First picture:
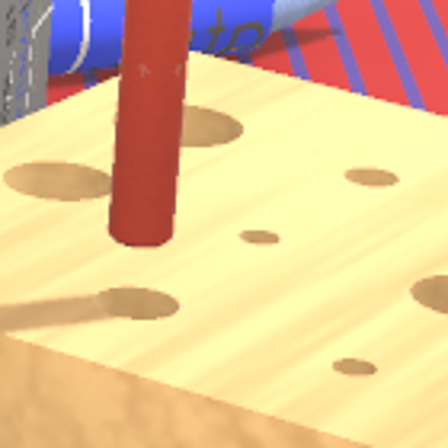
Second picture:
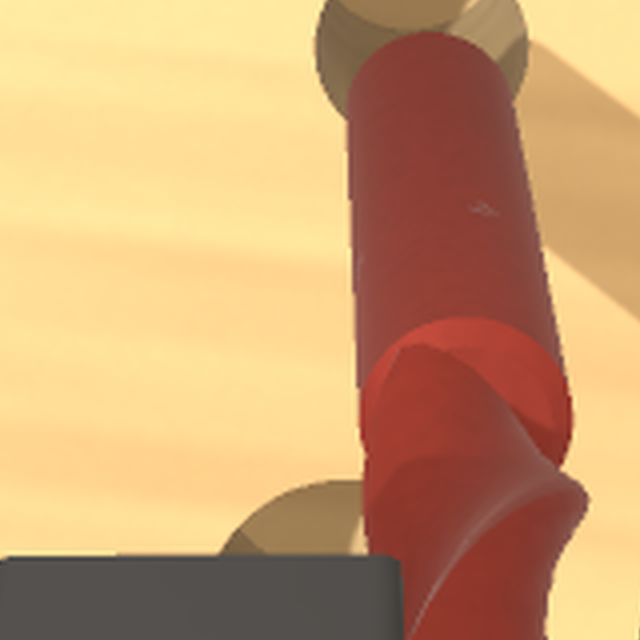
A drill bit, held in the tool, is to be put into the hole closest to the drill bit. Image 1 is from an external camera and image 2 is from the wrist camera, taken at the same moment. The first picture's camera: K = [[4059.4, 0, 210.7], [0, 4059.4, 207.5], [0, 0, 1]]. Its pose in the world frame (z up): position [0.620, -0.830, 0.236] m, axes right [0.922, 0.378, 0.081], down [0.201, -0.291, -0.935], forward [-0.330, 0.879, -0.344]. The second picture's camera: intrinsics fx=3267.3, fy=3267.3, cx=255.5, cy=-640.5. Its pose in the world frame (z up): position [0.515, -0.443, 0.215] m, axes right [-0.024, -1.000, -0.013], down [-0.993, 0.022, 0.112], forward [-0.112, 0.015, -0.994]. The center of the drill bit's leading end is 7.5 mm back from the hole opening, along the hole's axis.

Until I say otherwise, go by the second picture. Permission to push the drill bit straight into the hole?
Yes. It's lined up and straight, so guide it straight in.
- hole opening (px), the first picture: [136, 303]
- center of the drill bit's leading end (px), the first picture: [139, 239]
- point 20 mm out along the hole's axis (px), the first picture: [150, 130]
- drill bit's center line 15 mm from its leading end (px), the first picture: [150, 108]
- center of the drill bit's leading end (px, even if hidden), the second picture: [429, 108]
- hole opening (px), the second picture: [421, 48]
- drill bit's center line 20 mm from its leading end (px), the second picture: [451, 294]
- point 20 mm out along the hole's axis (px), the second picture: [441, 213]
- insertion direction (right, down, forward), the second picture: [0.01, -0.11, 0.99]
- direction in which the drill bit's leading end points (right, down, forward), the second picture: [0.01, -0.11, 0.99]
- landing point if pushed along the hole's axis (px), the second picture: [422, 51]
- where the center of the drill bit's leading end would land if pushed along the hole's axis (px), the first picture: [134, 303]
